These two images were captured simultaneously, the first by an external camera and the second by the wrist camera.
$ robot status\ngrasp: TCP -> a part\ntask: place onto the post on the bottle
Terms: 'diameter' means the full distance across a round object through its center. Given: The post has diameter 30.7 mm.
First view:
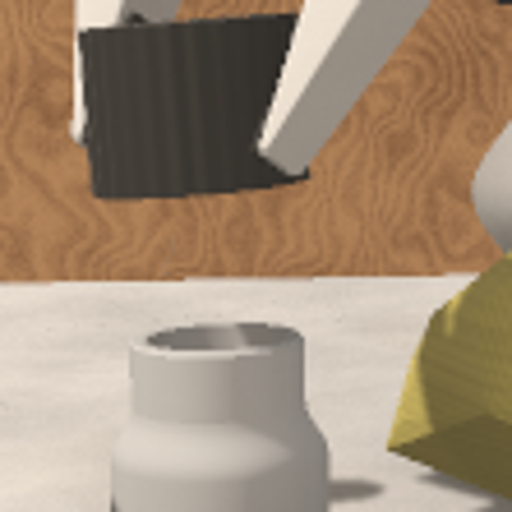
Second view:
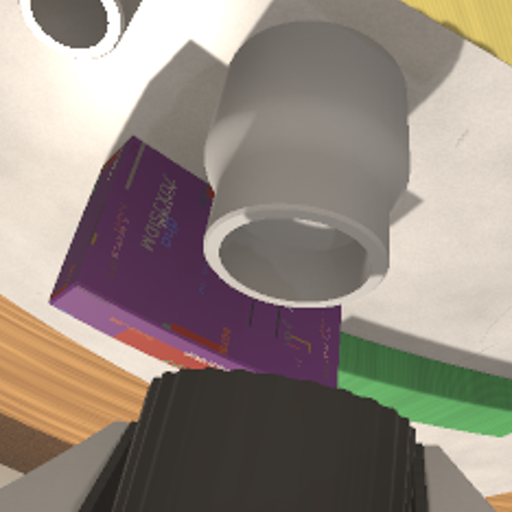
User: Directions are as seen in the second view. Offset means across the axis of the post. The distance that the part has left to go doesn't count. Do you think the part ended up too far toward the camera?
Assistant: No
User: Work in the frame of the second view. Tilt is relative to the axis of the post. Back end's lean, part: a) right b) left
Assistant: b
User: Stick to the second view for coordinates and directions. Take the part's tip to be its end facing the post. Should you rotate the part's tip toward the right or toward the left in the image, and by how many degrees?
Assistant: Toward the left, 4°
